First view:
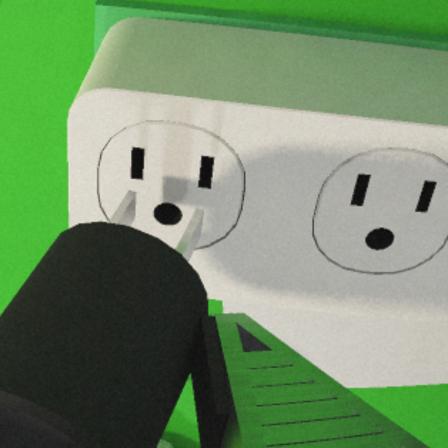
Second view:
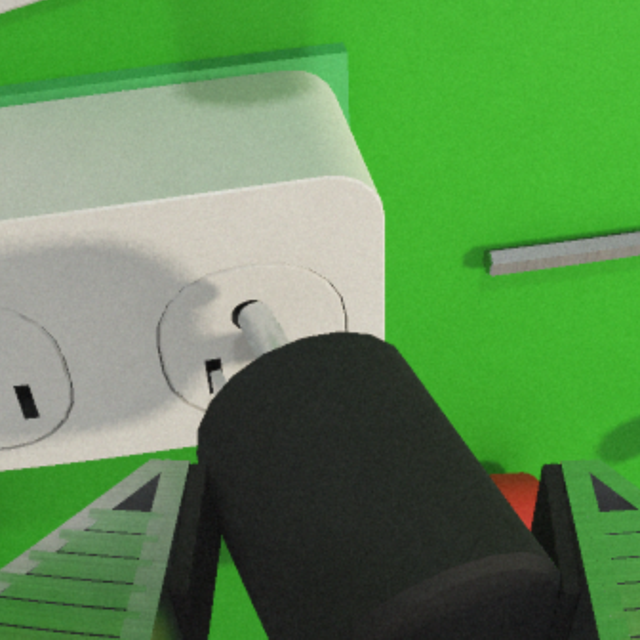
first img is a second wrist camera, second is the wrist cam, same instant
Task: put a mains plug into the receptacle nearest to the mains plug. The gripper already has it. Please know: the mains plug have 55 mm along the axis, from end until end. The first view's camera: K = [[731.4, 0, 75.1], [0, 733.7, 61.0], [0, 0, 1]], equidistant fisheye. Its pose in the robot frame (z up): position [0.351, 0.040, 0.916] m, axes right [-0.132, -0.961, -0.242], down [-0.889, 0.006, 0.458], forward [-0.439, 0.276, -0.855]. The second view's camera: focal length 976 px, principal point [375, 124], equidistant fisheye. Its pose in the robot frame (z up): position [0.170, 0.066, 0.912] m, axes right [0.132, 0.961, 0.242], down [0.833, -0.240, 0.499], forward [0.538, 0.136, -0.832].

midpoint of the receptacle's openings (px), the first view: [169, 190]
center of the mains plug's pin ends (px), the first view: [163, 233]
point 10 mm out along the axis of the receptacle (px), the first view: [161, 224]
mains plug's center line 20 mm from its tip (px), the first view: [122, 307]
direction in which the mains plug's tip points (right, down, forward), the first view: [0.42, -0.44, 0.79]
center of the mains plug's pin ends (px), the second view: [257, 346]
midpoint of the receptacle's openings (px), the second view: [254, 345]
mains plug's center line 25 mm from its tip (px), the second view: [327, 474]
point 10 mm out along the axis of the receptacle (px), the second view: [265, 394]
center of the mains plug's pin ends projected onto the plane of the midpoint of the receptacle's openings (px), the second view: [250, 317]
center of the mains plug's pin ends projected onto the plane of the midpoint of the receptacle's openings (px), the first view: [168, 212]

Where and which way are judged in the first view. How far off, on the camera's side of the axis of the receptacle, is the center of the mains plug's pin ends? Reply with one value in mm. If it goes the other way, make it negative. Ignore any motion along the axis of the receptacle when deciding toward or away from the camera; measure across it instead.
-5.4

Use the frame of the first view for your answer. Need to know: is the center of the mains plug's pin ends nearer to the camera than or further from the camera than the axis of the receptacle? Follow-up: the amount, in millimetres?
further, 5.4 mm

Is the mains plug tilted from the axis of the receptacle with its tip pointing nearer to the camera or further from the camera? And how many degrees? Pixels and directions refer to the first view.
nearer, 2 deg

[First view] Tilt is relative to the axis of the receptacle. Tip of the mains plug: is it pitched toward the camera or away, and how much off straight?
Toward, 2°

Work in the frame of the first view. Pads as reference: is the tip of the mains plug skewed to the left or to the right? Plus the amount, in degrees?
right, 25 deg

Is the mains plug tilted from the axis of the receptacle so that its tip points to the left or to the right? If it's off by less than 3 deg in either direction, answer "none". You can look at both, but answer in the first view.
right

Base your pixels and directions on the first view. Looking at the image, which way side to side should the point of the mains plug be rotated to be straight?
Left

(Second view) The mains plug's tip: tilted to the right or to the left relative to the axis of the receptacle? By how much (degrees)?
left, 11 deg

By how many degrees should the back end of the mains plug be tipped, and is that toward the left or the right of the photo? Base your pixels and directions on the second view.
11°, toward the left.
